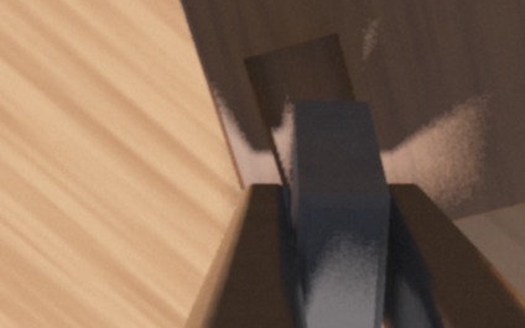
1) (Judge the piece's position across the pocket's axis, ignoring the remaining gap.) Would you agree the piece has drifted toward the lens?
No
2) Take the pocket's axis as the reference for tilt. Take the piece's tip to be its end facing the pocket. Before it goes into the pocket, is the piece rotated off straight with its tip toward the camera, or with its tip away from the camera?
It's rotated with its tip away from the camera.
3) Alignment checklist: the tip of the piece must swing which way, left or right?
left
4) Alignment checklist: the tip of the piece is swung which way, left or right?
right
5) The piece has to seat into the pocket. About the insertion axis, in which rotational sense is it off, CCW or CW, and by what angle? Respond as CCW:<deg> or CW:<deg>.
CW:17
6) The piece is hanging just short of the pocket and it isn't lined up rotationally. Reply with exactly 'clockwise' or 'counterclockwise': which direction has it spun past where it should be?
clockwise
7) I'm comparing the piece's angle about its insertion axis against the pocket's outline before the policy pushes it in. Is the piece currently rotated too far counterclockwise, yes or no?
No.
